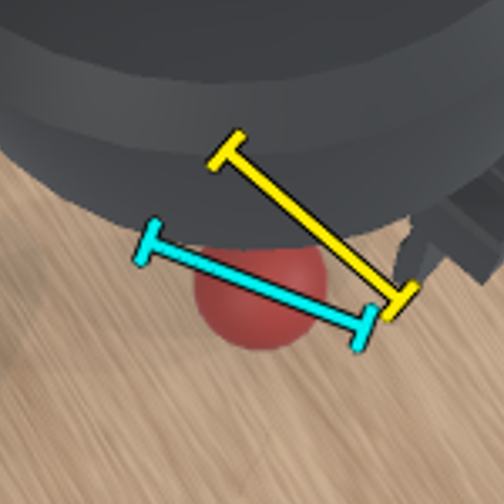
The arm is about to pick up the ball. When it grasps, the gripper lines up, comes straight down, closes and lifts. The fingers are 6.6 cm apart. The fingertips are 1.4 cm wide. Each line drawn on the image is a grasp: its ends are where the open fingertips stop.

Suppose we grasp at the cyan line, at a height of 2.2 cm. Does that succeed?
Yes.
